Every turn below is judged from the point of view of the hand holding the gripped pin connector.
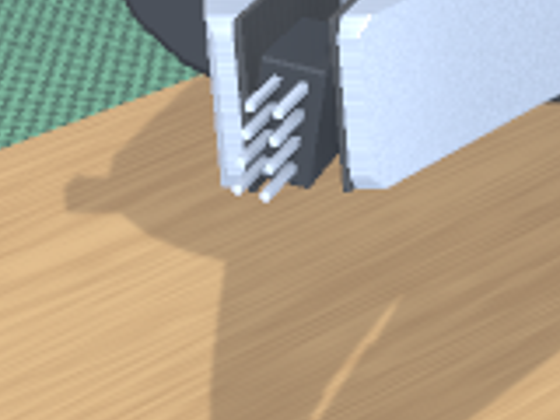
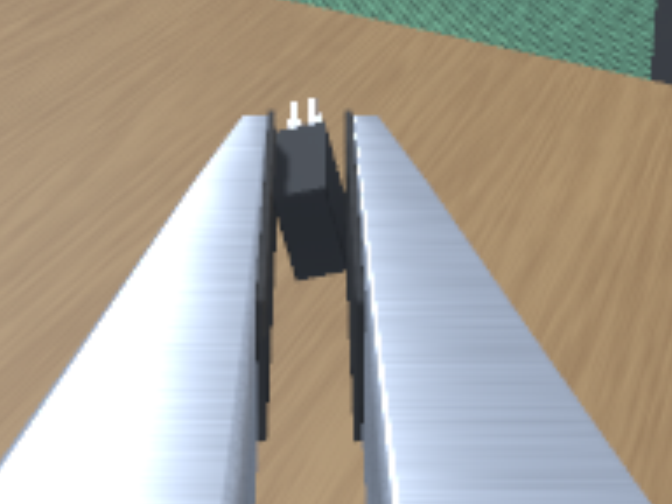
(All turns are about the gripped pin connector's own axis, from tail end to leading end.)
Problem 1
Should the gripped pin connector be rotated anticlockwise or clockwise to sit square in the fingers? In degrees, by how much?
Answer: 14° clockwise
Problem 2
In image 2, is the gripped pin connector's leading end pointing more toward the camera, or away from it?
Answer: Away
